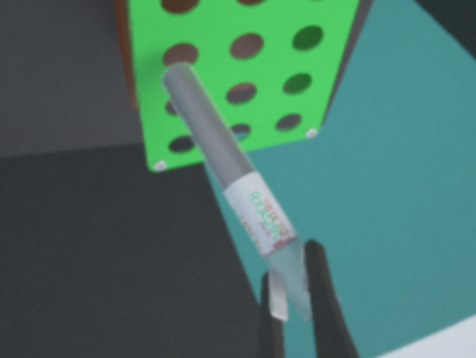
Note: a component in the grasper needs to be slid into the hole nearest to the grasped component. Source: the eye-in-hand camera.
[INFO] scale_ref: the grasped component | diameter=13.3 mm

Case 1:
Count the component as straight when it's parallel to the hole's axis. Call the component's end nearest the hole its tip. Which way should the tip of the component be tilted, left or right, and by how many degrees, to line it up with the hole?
Right, 11 degrees
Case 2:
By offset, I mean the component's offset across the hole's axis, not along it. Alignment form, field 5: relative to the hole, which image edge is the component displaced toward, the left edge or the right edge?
Left edge
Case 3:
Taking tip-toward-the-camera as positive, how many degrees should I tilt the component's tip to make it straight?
-15 degrees
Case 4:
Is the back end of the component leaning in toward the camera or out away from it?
away
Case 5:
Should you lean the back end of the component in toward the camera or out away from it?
toward
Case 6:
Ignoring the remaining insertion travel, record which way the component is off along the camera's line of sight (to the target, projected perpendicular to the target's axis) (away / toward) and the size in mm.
Toward, 4 mm
